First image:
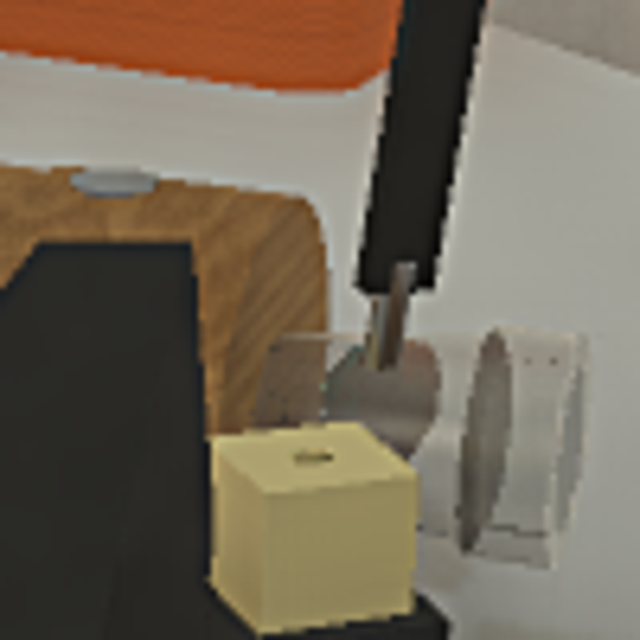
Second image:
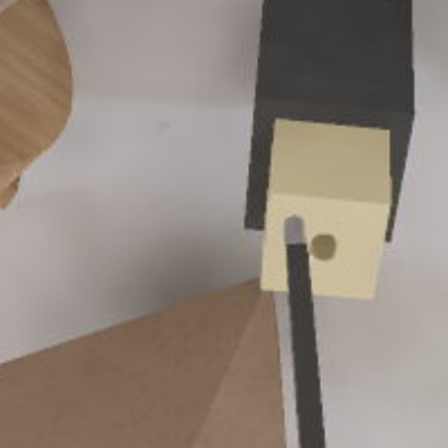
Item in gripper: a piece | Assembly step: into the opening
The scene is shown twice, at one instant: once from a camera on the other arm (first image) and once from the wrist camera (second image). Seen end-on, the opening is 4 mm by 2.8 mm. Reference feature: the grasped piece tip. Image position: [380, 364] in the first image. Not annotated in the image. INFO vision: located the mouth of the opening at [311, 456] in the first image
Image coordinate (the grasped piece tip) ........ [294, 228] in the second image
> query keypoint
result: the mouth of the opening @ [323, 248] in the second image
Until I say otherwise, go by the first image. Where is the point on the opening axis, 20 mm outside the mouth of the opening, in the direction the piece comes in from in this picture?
[323, 234]

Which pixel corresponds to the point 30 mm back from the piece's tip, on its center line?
[437, 37]

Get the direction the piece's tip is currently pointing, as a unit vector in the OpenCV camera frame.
[-0.18, 0.93, 0.31]

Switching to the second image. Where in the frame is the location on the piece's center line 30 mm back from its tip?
[310, 429]

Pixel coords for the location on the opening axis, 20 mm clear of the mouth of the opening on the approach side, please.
[319, 378]

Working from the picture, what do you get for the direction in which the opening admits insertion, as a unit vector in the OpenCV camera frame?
[0.03, -0.77, 0.64]

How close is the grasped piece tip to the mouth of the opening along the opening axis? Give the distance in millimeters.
6 mm

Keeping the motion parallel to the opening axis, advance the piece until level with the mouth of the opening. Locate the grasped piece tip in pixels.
[296, 189]

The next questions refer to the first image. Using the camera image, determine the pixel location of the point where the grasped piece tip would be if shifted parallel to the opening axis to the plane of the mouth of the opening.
[376, 430]

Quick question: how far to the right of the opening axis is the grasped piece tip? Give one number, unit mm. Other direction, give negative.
5

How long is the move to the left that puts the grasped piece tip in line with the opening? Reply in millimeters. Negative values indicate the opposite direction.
5

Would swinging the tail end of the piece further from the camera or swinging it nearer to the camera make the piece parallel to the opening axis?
Further

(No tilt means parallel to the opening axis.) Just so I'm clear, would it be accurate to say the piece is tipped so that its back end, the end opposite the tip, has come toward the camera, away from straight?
Yes

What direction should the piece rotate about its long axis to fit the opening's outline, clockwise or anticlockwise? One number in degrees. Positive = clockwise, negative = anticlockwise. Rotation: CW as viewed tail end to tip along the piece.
6

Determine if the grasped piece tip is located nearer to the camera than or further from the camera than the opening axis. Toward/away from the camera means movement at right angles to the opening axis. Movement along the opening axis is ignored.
Further

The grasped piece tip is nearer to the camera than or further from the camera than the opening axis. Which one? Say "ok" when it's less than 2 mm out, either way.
Further

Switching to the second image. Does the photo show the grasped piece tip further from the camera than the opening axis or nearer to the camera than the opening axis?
Nearer

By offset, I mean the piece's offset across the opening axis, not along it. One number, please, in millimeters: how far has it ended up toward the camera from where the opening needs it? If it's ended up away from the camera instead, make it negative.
+8 mm

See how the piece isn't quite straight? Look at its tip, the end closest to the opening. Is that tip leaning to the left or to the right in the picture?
Left

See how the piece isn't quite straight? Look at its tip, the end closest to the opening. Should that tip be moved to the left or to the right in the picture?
Right

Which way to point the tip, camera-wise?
Toward the camera.

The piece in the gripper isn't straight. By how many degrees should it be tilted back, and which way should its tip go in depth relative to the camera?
4°, tip toward the camera
